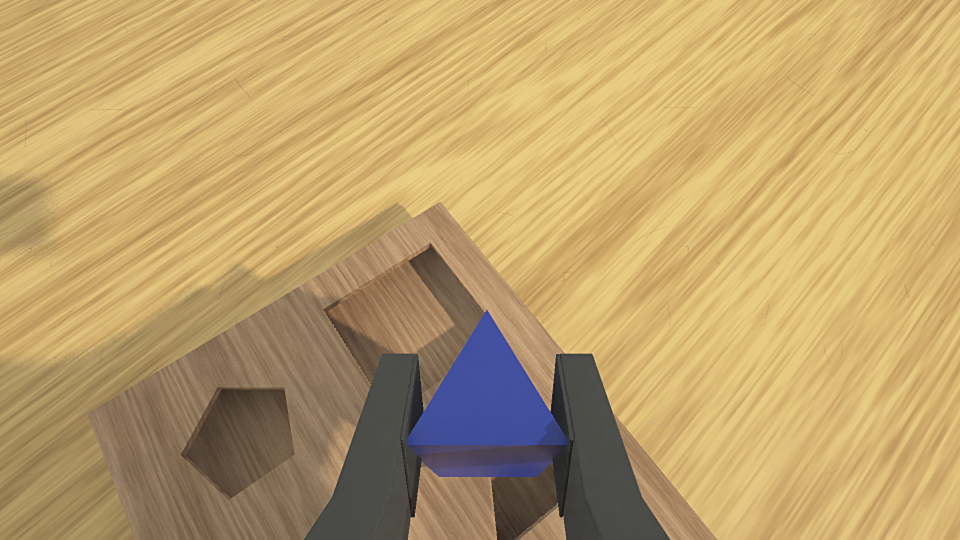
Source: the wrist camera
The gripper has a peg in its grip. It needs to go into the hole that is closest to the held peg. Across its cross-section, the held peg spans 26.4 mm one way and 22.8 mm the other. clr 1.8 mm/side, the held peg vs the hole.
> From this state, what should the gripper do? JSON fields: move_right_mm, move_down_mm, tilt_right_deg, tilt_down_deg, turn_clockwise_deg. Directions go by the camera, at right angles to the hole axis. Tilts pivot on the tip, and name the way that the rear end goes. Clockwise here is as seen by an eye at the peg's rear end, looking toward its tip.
{"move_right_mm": 10.4, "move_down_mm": 8.8, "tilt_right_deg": 0, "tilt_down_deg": 0, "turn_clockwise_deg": -36}
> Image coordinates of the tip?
(487, 447)
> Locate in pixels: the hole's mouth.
(525, 482)
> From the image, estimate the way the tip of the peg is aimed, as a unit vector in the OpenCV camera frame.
[0.00, 0.44, 0.90]
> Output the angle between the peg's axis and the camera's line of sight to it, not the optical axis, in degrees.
7
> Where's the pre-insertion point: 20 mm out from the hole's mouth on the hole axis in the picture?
(530, 477)
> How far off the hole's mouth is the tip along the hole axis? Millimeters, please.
Can't tell exactly from nearly end-on: roughly 0 to 14 mm. A look from the side would settle it.
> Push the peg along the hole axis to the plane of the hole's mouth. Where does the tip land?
(487, 449)
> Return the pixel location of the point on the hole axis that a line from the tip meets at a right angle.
(526, 481)
